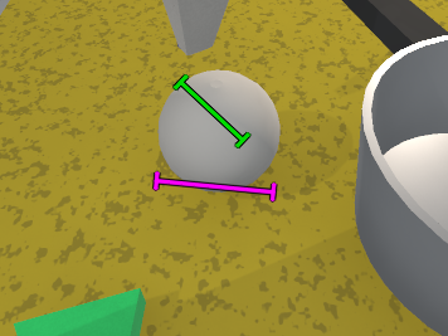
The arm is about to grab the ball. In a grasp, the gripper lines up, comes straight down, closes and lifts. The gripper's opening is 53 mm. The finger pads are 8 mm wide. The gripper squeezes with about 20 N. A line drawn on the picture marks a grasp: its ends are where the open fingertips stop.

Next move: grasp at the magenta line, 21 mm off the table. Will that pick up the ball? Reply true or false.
false
